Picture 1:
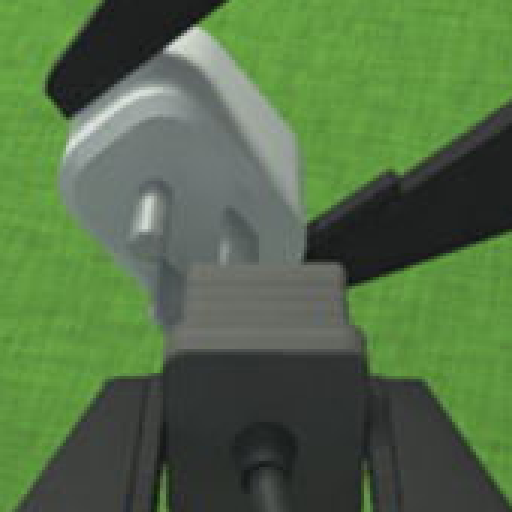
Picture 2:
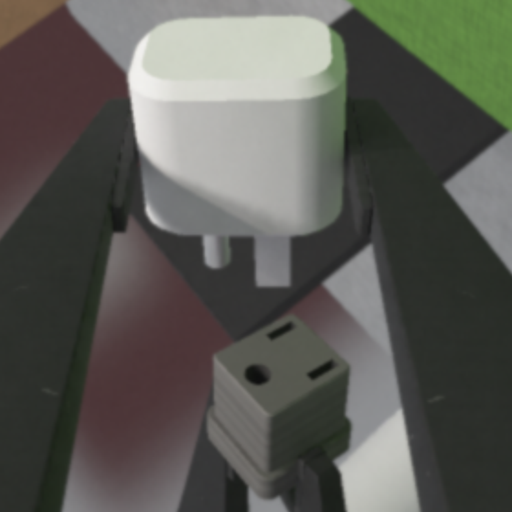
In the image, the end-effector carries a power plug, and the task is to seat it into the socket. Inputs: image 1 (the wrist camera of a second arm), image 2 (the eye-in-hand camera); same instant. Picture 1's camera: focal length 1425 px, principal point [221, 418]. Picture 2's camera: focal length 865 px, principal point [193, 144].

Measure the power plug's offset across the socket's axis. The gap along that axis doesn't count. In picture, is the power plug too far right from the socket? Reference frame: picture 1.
No

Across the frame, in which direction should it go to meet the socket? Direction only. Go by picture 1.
right

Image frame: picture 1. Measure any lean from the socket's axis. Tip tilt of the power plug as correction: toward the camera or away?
As correction, the tip should be tilted 3° toward the camera.

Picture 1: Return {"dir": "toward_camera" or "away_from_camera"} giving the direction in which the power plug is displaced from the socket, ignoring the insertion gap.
{"dir": "away_from_camera"}
